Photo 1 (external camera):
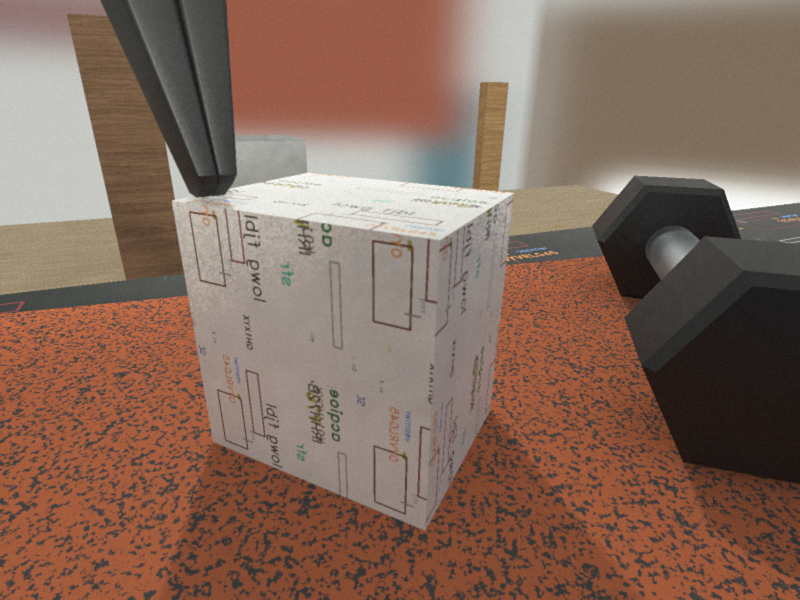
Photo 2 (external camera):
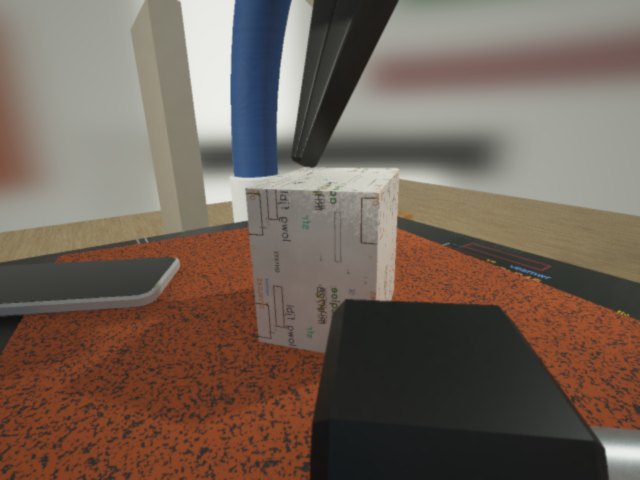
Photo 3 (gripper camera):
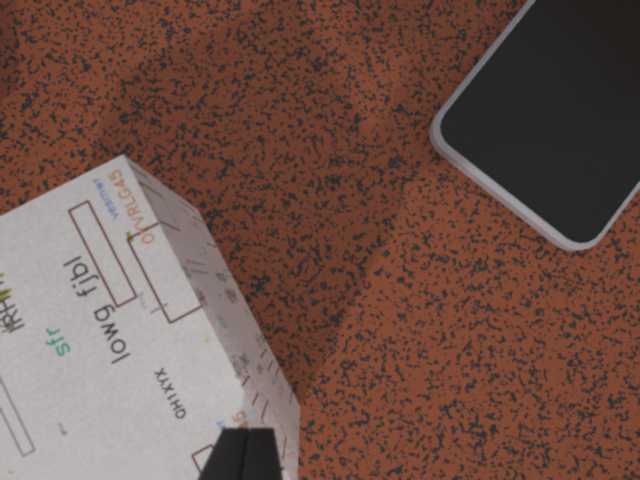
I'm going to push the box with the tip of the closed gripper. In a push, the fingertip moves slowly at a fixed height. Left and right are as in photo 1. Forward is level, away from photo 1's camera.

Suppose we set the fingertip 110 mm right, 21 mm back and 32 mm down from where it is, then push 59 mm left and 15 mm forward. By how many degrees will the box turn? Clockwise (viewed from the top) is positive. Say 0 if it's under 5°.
8
